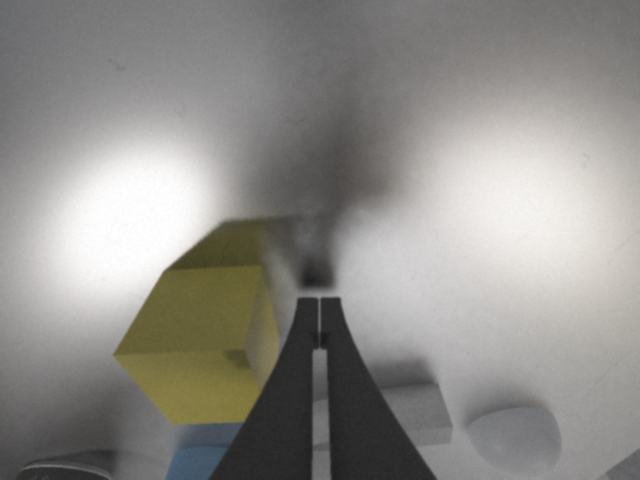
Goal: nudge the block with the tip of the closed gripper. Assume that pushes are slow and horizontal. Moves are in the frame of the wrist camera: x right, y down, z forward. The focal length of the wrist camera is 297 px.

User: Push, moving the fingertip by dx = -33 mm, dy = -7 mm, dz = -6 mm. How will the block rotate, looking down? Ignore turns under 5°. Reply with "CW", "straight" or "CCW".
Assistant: CCW

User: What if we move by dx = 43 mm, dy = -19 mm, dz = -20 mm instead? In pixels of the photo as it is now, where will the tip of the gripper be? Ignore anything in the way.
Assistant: (443, 262)
